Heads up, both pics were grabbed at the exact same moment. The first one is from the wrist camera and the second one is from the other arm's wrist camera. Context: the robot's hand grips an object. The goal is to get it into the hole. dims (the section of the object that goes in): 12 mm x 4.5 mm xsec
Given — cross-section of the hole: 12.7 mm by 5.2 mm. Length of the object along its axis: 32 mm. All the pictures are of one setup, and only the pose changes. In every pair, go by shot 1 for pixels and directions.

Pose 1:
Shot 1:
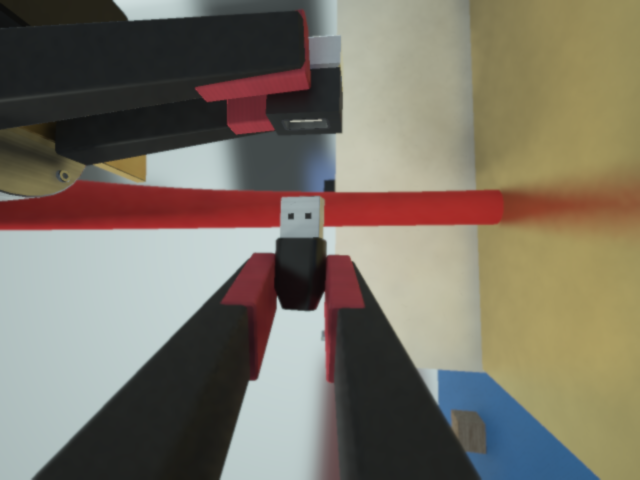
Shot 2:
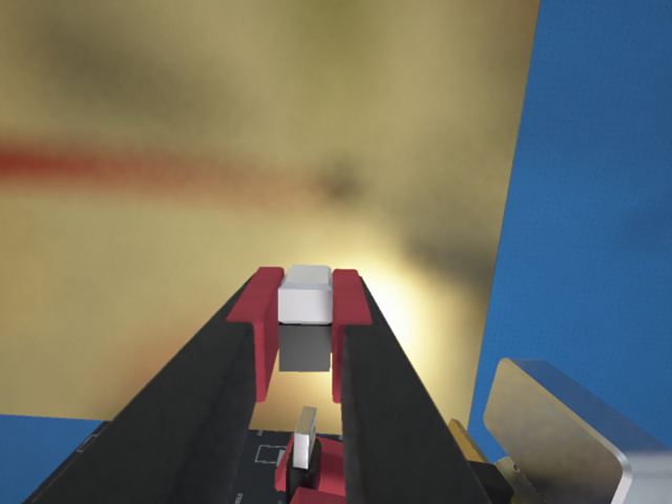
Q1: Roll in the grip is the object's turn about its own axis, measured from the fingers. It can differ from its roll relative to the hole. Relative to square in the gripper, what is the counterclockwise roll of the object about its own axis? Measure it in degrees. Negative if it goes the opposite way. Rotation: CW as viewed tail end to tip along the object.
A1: +17.4
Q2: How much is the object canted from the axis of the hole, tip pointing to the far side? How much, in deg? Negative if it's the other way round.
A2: -1.0
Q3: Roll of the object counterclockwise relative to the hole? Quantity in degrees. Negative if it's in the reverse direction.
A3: +9.1
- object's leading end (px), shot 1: [302, 198]
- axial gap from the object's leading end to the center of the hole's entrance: 22.8 mm

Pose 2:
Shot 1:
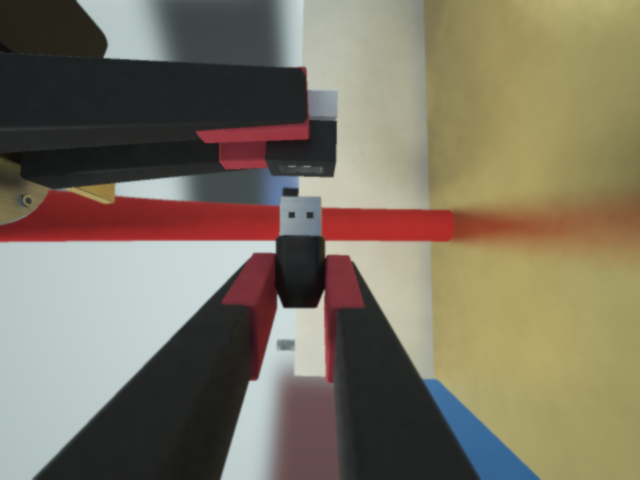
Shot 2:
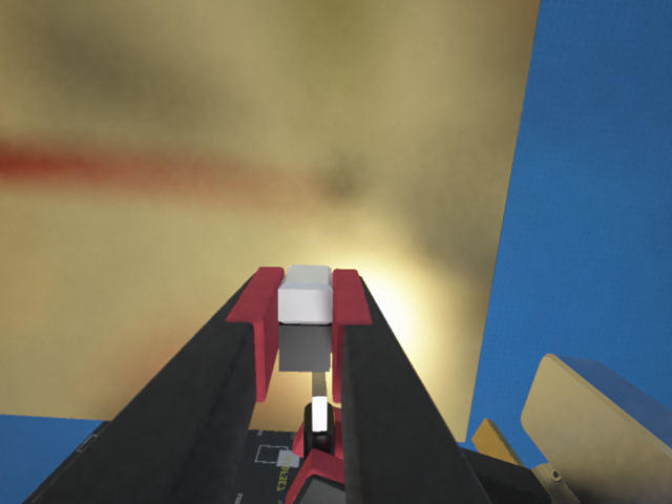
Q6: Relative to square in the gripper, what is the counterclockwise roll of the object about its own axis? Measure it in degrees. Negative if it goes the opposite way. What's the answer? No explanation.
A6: -2.6
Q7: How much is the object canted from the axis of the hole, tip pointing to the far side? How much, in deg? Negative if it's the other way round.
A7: +1.6
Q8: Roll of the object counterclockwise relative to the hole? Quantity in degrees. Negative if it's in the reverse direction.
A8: -2.6
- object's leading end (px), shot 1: [300, 198]
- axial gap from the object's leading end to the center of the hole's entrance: 10.5 mm

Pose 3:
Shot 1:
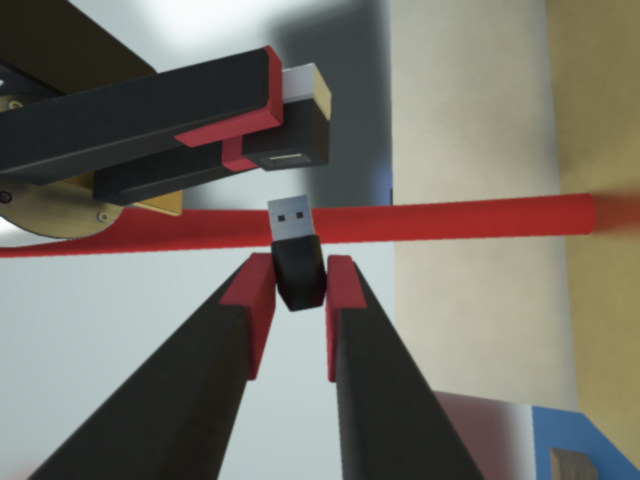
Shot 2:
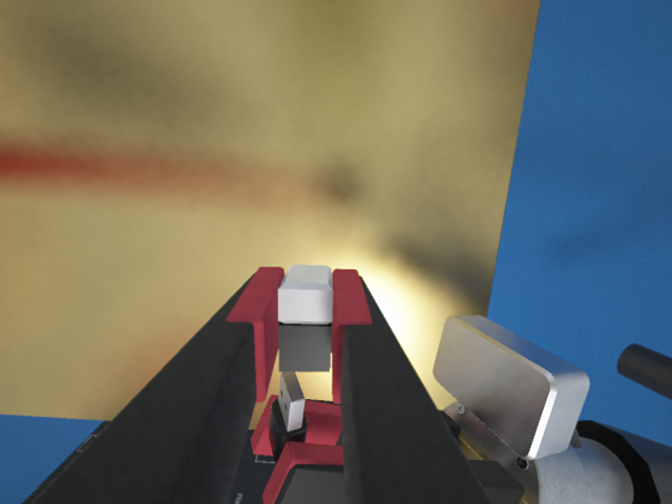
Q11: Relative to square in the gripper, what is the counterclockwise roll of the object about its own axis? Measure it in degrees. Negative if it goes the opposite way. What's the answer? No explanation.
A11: -0.1
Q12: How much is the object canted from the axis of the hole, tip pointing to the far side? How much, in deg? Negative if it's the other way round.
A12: 0.0
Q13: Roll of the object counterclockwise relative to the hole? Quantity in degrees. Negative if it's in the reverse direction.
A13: -21.5
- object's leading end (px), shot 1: [288, 199]
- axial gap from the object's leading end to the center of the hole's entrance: 10.5 mm

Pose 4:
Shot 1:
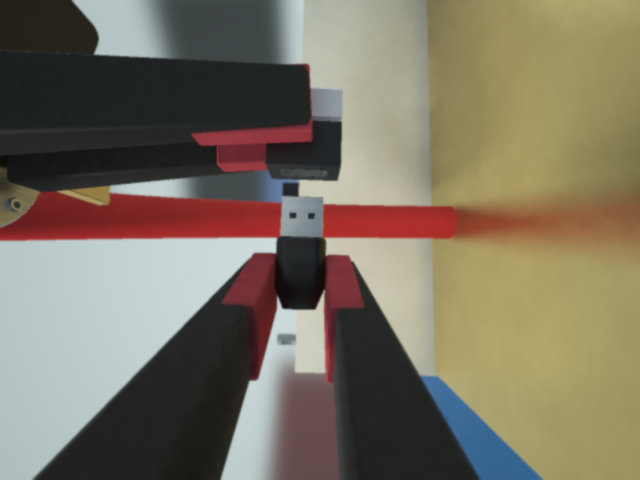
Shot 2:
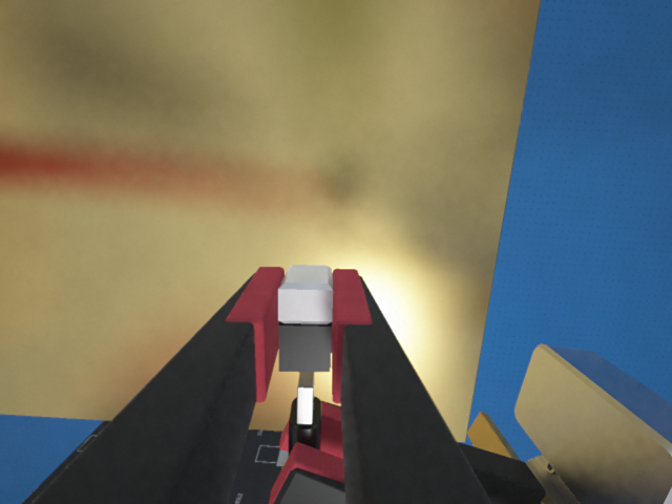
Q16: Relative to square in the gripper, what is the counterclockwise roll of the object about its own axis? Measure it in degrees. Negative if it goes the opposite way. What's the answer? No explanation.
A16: 0.0
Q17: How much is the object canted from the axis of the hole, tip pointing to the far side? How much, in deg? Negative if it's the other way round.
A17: 0.0
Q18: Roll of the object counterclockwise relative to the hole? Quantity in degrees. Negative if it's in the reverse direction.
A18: 0.0
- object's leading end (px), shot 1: [303, 198]
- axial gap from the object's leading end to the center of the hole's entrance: 7.7 mm

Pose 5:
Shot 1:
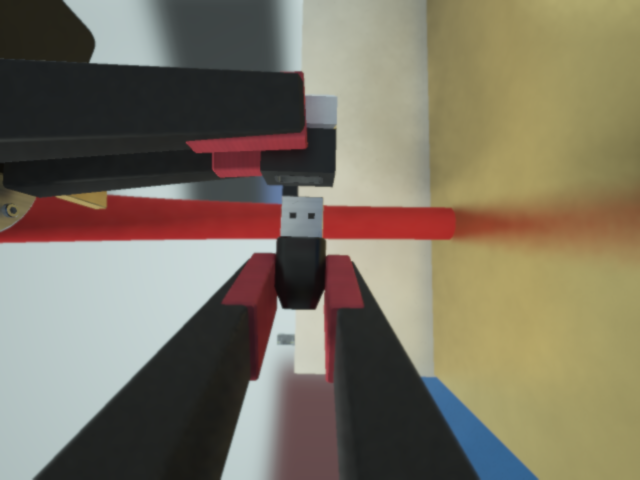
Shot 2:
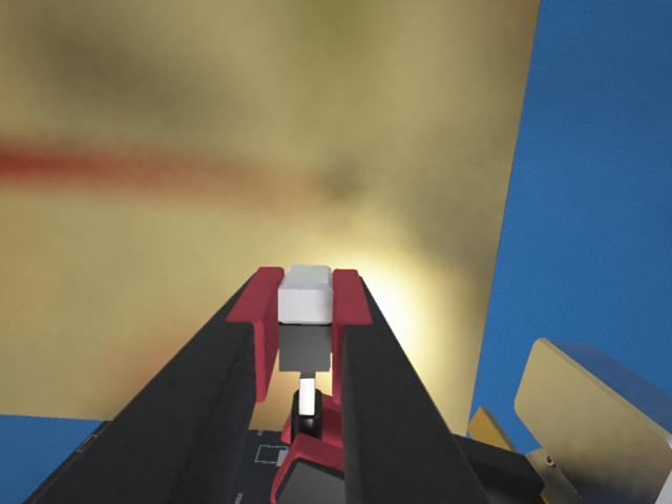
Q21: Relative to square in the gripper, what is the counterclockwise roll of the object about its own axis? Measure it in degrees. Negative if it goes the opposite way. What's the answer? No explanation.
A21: 0.0
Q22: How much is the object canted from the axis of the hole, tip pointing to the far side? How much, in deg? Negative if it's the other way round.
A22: 0.0
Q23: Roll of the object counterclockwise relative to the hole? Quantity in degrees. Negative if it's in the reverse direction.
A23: 0.0
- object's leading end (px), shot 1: [303, 198]
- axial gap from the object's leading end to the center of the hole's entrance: 5.8 mm

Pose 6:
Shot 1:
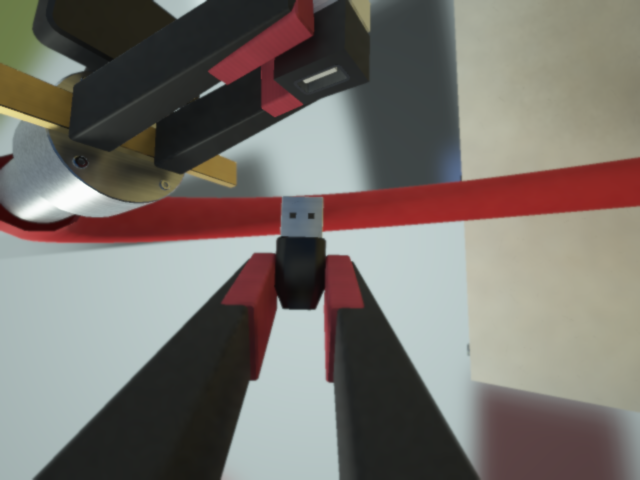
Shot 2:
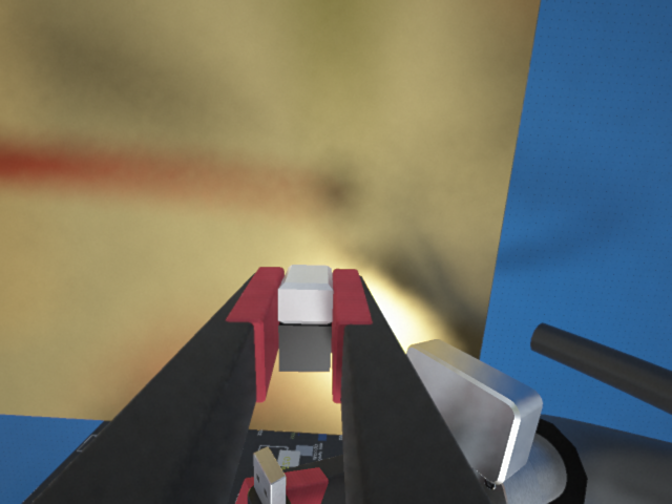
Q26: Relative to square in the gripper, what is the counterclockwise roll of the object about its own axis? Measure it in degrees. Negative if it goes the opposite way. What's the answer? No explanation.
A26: 0.0
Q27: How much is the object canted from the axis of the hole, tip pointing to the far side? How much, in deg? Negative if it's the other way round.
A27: -0.1
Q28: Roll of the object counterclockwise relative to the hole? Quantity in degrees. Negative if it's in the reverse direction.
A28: -33.8
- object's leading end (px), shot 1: [303, 198]
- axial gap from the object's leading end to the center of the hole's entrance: 27.8 mm
